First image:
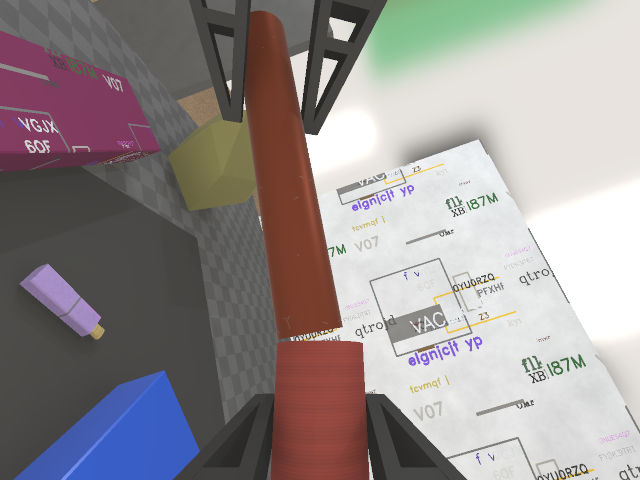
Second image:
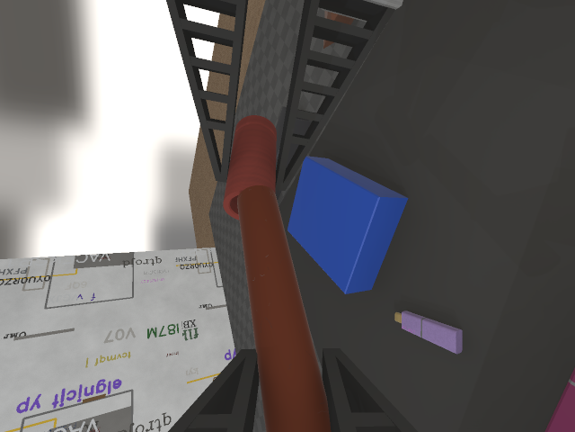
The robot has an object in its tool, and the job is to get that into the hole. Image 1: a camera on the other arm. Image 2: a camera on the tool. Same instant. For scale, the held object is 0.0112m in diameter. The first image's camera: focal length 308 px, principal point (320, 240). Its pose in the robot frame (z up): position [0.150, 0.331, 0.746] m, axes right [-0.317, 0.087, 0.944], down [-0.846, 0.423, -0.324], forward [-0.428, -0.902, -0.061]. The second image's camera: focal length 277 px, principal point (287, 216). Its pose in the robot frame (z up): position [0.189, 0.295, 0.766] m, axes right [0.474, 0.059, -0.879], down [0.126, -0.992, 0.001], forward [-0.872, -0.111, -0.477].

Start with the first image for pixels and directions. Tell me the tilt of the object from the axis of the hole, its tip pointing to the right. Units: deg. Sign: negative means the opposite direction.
+10.4

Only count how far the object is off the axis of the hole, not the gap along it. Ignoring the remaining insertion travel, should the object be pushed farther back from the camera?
Yes.

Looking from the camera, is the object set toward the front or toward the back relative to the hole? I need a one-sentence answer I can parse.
It is set toward the front.

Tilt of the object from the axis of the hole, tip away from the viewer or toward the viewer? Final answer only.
Away

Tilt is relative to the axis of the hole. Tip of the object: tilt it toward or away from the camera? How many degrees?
Toward, 5.5°
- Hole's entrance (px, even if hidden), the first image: (319, 343)
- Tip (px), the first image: (310, 333)
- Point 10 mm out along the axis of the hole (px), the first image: (319, 289)
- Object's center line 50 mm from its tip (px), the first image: (270, 92)
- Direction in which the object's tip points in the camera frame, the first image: [0.18, 0.94, -0.28]
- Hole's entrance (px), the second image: (249, 207)
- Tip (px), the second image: (256, 199)
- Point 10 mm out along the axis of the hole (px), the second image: (246, 235)
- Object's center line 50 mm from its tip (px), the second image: (296, 407)
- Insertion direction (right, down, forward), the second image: [-0.01, -0.81, 0.59]
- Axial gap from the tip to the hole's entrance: 1.3 mm
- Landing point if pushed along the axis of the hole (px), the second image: (257, 196)
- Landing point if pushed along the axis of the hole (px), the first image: (310, 341)
